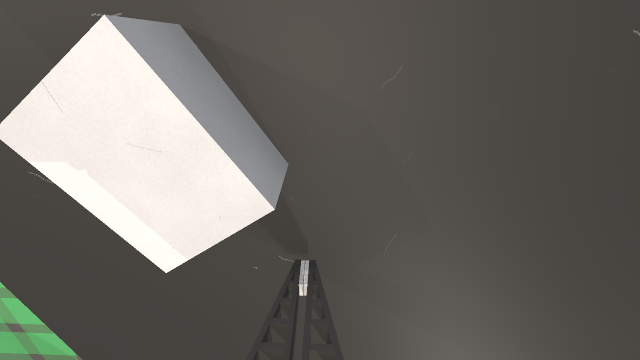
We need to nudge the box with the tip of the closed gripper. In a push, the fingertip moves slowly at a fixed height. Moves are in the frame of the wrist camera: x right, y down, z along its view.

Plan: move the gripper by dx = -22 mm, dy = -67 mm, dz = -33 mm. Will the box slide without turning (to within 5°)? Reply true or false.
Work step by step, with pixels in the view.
The push goes from (305, 265) to (247, 129).
In the view, it goes mostly up.
The center of mass is at (172, 151). Projected to the push's height, it's at (190, 139).
The push's line passes right of the center of mass.
Pushing up, right of the center of mass, turns it counterclockwise.
Answer: false
